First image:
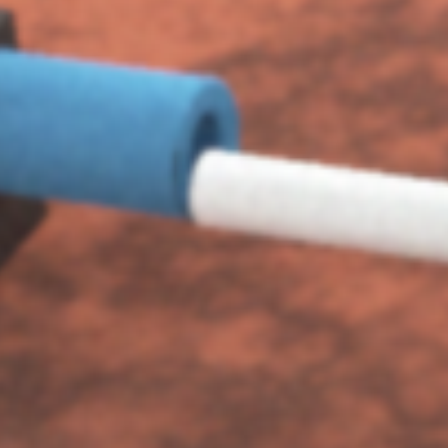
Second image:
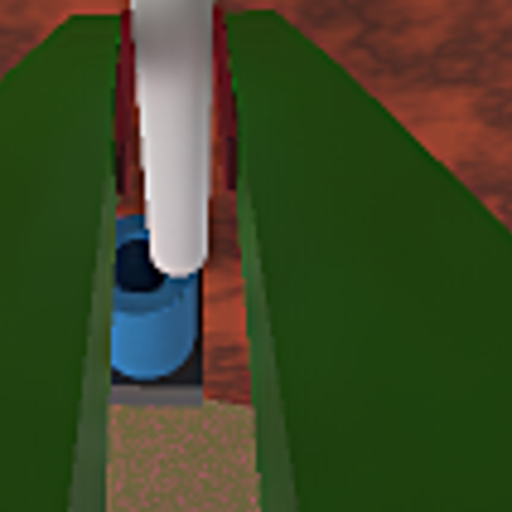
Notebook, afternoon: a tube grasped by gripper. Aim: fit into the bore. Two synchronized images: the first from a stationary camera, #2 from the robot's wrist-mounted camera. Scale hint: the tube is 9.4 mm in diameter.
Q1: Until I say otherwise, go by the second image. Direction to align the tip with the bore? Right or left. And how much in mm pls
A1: Left, 7 mm
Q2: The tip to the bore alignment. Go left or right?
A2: Left
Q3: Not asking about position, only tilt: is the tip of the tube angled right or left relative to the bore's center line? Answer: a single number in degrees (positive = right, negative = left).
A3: 0.0
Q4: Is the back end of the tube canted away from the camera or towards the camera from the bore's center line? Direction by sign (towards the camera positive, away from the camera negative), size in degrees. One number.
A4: 0.0
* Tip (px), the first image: (207,188)
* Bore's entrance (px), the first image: (209,150)
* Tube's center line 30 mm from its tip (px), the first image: (421,219)
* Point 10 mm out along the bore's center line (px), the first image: (278,160)
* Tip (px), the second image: (178,249)
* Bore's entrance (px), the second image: (139,263)
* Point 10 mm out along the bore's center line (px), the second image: (136,238)
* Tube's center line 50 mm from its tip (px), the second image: (174,87)
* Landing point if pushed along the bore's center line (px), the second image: (178,256)
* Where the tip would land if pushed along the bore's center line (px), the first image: (188,186)
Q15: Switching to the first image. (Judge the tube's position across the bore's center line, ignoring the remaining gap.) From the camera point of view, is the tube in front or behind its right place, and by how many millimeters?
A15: In front, 5 mm
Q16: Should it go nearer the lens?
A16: No
